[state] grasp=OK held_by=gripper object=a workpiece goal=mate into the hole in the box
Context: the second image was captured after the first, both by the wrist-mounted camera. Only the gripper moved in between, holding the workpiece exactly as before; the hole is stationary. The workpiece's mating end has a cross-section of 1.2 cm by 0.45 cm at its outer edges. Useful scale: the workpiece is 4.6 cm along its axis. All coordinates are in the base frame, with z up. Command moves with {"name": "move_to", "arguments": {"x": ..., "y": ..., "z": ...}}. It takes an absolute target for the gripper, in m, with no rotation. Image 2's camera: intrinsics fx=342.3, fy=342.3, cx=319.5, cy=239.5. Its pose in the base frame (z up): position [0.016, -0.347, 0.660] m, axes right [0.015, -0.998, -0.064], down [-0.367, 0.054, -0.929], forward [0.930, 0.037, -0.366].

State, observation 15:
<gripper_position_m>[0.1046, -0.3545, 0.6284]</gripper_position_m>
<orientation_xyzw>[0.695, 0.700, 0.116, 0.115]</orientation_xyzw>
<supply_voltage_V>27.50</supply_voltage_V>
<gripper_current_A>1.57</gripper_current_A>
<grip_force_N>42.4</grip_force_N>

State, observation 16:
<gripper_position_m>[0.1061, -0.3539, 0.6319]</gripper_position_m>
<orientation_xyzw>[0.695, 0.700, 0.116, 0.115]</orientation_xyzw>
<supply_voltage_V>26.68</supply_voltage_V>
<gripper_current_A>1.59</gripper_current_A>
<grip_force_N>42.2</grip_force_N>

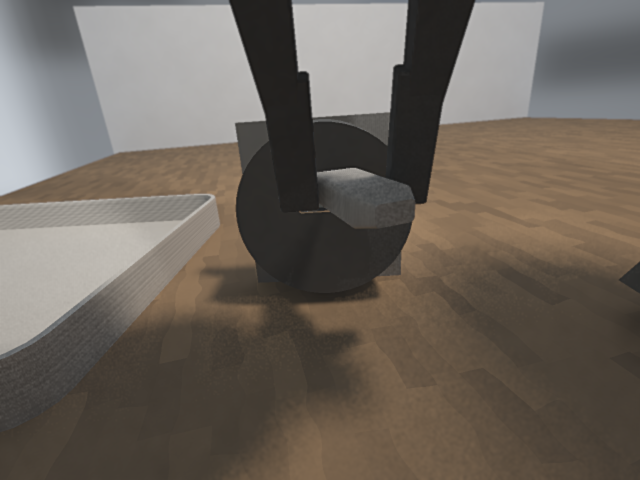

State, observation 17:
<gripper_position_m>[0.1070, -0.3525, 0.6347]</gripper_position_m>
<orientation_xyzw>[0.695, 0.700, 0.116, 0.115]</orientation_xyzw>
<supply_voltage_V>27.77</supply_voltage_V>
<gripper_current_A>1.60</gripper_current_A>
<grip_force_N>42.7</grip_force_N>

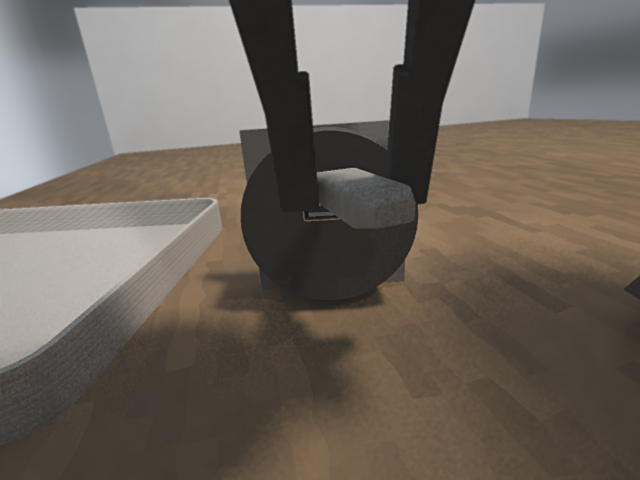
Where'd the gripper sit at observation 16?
[0.1061, -0.3539, 0.6319]
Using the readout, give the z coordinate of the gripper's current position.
0.6347
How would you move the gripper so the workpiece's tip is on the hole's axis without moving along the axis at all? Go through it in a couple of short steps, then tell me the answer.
Now at [0.1070, -0.3525, 0.6347]
Move by [0.0000, 0.0005, -0.0131]
x: 0.1070 + 0.0000 = 0.1070
y: -0.3525 + 0.0005 = -0.3520
z: 0.6347 - 0.0131 = 0.6216
Answer: {"name": "move_to", "arguments": {"x": 0.1070, "y": -0.3520, "z": 0.6216}}
